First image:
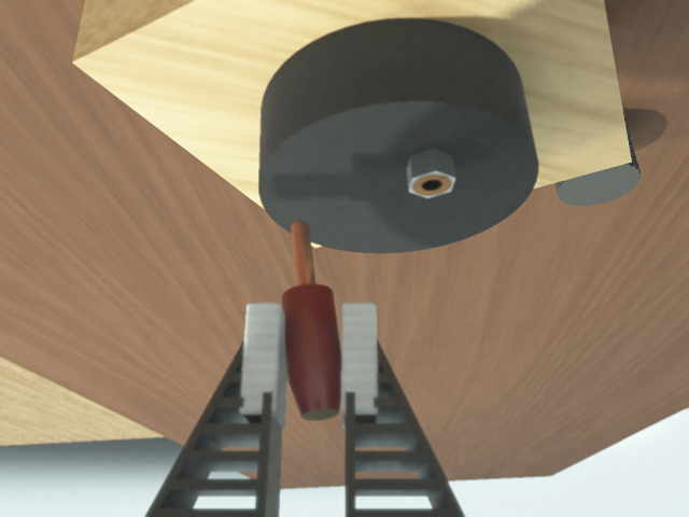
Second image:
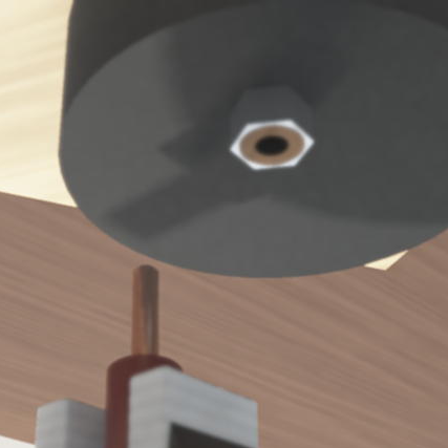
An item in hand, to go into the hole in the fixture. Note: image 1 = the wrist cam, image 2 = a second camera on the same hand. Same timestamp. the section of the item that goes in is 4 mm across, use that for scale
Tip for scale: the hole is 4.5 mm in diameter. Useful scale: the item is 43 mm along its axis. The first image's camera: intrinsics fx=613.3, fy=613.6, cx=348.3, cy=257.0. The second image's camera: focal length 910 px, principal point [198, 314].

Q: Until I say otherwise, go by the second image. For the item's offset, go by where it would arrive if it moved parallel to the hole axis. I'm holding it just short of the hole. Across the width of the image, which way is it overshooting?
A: To the left.

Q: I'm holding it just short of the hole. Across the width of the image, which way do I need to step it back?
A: To the right.

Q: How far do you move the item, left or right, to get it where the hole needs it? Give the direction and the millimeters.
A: 17.8 mm right

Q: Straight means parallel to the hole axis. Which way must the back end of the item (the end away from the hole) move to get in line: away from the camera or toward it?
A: Away from the camera

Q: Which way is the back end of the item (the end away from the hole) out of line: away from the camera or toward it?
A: Toward it

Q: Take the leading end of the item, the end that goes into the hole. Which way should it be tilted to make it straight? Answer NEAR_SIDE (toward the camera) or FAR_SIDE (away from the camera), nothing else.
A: NEAR_SIDE

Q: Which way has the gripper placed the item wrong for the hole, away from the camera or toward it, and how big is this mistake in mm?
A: Away from the camera, 23.8 mm.

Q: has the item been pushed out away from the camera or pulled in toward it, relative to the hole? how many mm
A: pushed out away from the camera, 23.8 mm

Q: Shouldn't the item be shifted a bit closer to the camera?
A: Yes
